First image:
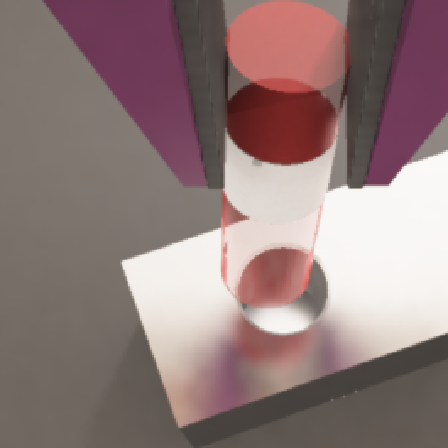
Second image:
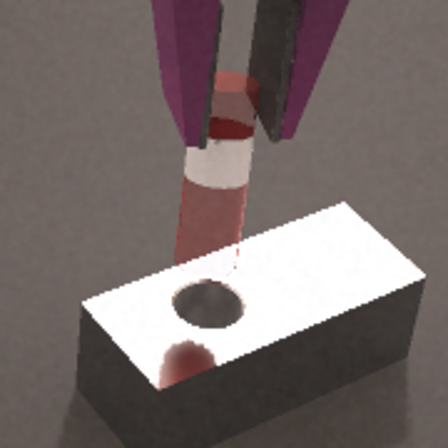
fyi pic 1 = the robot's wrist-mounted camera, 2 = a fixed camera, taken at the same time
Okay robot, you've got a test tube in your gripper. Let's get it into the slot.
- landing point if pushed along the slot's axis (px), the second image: [199, 313]
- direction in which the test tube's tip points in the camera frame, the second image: [-0.11, 0.93, 0.35]
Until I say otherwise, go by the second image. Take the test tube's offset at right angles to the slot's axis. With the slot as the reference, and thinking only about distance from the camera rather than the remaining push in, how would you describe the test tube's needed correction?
Further from the camera
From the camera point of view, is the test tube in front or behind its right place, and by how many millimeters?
In front, 3.3 mm
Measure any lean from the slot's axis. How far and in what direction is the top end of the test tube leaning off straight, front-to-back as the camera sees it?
15° away from the camera
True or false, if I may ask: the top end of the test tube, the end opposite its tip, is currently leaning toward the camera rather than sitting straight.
False
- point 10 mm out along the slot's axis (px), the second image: [213, 266]
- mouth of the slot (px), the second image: [208, 303]
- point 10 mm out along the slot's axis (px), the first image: [283, 264]
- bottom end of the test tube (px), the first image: [264, 275]
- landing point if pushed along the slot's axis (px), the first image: [266, 303]
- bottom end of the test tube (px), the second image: [205, 265]
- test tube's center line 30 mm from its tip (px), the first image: [282, 112]
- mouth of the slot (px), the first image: [283, 288]
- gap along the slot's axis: 1.26 cm
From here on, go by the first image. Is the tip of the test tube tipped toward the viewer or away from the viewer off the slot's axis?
toward
